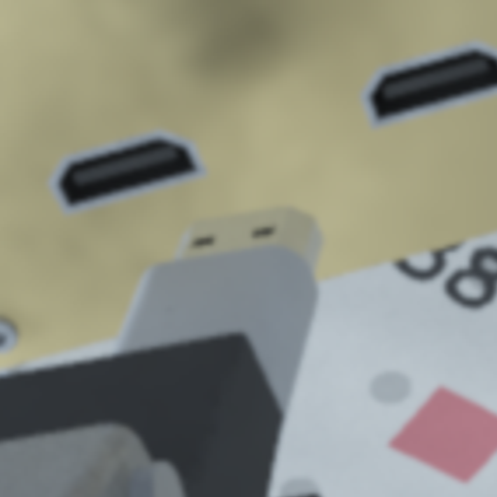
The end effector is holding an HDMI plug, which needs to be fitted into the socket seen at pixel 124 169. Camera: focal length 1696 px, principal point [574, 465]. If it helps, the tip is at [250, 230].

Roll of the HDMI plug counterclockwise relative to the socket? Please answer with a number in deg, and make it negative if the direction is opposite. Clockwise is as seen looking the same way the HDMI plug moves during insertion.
0
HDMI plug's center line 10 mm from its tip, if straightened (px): [250, 289]

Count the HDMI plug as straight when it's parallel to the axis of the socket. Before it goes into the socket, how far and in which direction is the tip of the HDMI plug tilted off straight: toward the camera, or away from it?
4° toward the camera

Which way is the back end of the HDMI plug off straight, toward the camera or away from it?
Away from the camera, by 4°.

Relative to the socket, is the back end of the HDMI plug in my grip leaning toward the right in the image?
No
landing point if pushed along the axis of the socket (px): [249, 137]

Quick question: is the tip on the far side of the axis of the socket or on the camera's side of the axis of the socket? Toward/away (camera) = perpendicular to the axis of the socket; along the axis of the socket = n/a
camera's side

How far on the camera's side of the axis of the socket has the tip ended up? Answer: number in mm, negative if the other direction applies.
5.3
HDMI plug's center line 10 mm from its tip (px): [229, 292]
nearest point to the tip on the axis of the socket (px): [114, 264]
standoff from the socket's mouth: 17.7 mm
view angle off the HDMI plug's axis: 38°

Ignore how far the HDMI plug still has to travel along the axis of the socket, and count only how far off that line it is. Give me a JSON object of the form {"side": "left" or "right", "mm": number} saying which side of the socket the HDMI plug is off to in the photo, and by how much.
{"side": "right", "mm": 12.8}

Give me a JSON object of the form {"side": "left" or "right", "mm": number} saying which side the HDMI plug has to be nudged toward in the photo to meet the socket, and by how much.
{"side": "left", "mm": 12.8}
